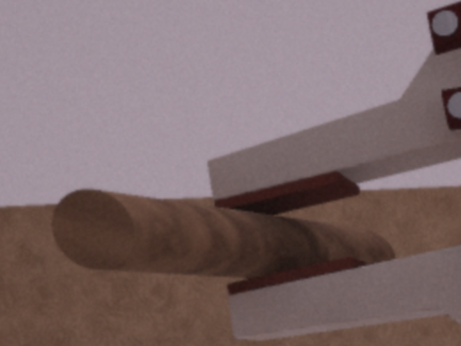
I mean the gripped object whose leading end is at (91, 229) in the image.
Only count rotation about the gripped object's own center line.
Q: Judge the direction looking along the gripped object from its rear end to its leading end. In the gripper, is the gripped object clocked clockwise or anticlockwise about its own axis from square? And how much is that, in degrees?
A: 27° anticlockwise

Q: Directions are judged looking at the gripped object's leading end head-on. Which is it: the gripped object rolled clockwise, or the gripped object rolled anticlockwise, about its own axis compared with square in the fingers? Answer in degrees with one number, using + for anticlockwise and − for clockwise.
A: -27

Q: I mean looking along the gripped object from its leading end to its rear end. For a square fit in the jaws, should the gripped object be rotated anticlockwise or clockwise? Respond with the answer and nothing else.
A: anticlockwise
